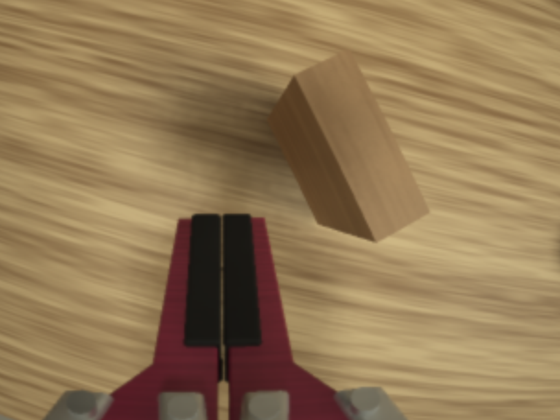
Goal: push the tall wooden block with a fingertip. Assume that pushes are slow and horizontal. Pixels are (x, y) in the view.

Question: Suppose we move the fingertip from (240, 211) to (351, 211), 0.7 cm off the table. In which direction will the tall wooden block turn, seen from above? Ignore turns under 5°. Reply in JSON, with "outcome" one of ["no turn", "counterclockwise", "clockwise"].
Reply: {"outcome": "counterclockwise"}
